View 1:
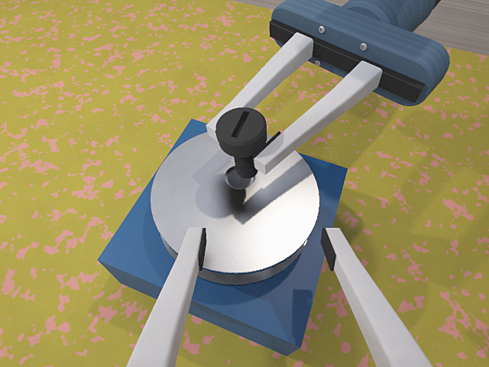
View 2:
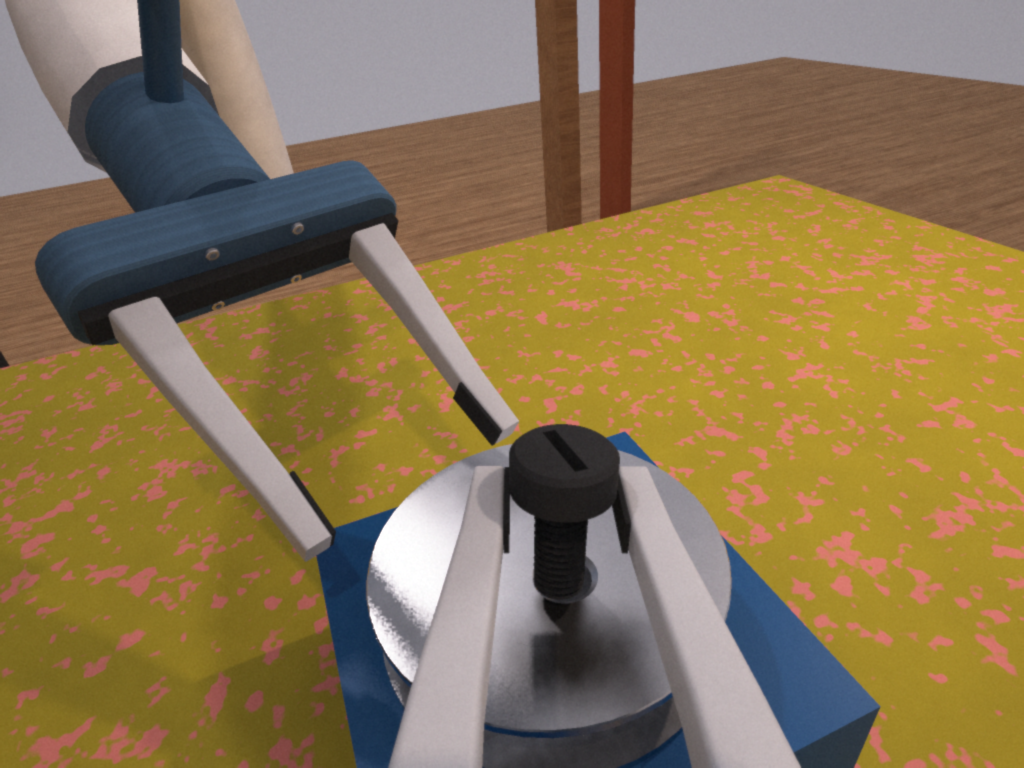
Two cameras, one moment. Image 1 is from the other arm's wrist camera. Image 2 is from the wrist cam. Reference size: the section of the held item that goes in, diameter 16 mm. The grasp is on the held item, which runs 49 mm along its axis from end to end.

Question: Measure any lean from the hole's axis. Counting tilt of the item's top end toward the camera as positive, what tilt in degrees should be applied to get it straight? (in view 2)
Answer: 6°
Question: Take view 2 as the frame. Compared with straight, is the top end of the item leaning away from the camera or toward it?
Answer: Away
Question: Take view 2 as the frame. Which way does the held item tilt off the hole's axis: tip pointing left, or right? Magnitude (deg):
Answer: Left, 5 deg
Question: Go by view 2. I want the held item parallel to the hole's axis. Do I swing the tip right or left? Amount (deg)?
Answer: Right, 5 deg
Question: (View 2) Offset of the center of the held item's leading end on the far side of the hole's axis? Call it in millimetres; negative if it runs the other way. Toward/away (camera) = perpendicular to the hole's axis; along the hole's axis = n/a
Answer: -6
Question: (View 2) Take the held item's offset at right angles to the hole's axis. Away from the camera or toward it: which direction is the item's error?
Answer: Toward the camera.
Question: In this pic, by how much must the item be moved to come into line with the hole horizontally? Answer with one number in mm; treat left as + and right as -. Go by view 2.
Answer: -2 mm
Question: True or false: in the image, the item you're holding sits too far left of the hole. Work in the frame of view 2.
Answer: True
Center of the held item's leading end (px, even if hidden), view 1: (247, 170)
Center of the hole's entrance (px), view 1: (239, 177)
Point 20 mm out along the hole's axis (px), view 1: (240, 160)
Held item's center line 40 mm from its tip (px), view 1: (242, 133)
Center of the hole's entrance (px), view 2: (564, 575)
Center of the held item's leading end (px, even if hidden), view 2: (558, 582)
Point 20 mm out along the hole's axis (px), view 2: (562, 531)
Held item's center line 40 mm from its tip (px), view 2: (563, 475)
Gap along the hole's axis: 5 mm
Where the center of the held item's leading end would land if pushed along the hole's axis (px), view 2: (559, 591)
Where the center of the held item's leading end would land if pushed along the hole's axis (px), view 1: (247, 173)
